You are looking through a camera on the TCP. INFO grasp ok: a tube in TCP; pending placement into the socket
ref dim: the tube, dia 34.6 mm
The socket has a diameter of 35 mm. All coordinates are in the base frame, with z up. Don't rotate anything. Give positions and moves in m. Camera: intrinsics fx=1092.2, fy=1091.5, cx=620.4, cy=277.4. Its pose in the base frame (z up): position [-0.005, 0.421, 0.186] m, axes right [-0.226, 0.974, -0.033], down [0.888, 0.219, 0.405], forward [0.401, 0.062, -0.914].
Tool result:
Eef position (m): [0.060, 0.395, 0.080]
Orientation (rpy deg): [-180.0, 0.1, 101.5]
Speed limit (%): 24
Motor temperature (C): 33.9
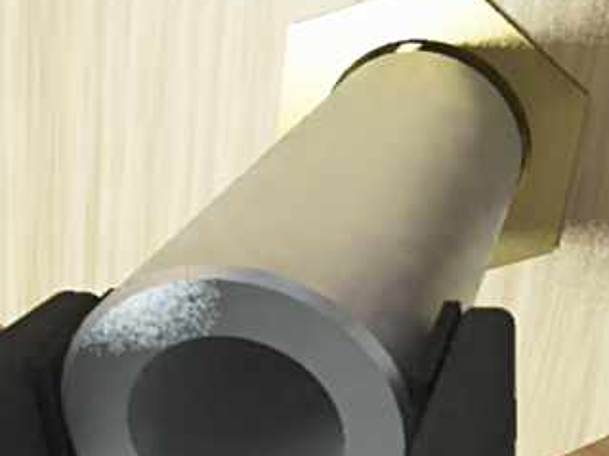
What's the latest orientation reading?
[-180.0, 0.1, 101.5]
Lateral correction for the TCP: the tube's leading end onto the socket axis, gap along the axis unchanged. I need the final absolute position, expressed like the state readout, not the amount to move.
[0.060, 0.395, 0.080]
